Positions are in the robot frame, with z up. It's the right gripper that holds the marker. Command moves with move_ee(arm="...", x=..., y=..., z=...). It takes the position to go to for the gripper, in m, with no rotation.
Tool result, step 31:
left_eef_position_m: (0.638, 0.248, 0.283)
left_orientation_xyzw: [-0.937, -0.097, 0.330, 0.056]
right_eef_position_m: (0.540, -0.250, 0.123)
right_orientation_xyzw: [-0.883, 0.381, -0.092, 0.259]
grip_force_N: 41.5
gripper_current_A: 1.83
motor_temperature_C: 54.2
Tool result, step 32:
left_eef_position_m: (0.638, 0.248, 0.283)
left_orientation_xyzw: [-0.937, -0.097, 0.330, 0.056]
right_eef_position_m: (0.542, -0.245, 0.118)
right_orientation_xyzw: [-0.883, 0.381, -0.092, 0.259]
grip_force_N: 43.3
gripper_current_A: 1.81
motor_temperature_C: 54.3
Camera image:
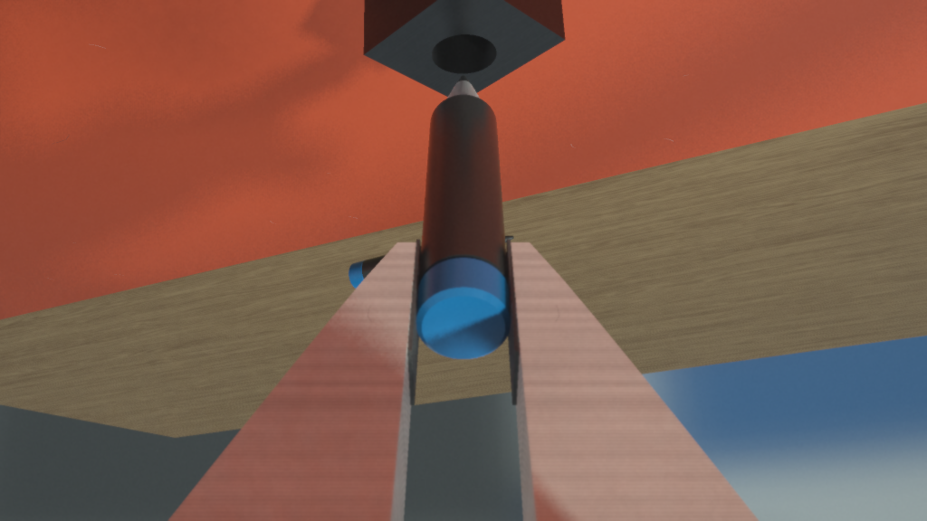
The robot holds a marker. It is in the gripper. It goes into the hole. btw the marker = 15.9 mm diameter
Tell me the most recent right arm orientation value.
[-0.883, 0.381, -0.092, 0.259]

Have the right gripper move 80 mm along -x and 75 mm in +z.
move_ee(arm="right", x=0.462, y=-0.245, z=0.193)

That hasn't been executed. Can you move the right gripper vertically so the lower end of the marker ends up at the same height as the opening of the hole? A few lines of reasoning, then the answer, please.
Now at (0.542, -0.245, 0.118)
Move by (0.000, 0.000, -0.003)
x: 0.542 + 0.000 = 0.542
y: -0.245 + 0.000 = -0.245
z: 0.118 - 0.003 = 0.115
So: move_ee(arm="right", x=0.542, y=-0.245, z=0.115)

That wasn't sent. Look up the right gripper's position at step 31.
(0.540, -0.250, 0.123)
